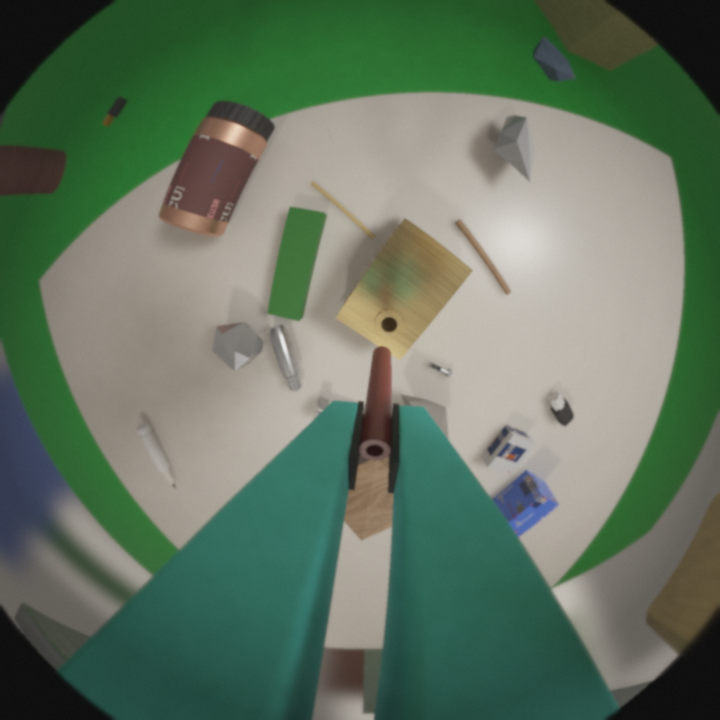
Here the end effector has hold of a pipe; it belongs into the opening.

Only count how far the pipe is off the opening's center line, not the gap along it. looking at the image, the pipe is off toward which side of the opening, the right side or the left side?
the left side
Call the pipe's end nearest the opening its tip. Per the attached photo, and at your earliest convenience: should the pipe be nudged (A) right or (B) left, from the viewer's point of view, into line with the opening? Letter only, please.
A
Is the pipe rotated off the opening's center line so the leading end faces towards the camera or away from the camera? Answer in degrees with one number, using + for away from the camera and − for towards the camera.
0
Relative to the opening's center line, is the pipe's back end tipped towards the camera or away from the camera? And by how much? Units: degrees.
0 deg
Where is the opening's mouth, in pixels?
[389, 324]
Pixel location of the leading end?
[382, 354]
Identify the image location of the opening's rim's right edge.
[397, 325]
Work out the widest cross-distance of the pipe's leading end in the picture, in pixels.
19 px
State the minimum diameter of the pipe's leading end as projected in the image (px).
17 px
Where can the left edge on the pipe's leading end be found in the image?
[372, 354]
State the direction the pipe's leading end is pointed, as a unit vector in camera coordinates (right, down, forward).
[0.10, -0.45, 0.89]
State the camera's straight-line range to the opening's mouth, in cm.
15.5 cm
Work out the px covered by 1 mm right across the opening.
1.7
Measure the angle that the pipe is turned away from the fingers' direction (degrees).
0 deg
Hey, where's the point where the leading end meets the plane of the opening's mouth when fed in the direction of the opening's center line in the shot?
[383, 326]
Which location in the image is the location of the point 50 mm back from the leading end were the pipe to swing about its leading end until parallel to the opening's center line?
[376, 430]
